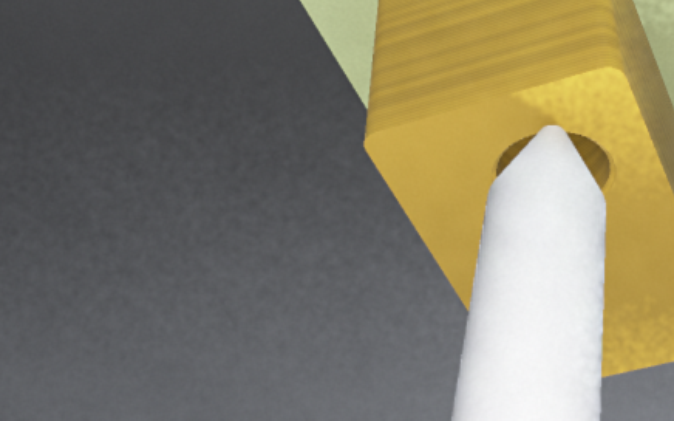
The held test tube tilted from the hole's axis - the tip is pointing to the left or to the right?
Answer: Right
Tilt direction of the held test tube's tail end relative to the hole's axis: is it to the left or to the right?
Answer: Left
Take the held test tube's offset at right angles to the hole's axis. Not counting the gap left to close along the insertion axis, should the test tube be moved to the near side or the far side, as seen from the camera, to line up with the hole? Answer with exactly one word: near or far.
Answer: far
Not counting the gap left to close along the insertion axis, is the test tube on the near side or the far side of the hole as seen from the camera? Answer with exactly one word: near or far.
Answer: near
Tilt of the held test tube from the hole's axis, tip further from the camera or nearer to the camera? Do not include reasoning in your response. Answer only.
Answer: Further
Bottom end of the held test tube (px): (552, 135)
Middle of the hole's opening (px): (553, 175)
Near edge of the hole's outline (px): (549, 135)
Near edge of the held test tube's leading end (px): (552, 124)
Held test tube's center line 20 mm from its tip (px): (543, 237)
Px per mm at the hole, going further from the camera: 4.5
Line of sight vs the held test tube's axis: 41°
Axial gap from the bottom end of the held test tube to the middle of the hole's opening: 1.5 mm
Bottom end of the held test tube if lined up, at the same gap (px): (554, 183)
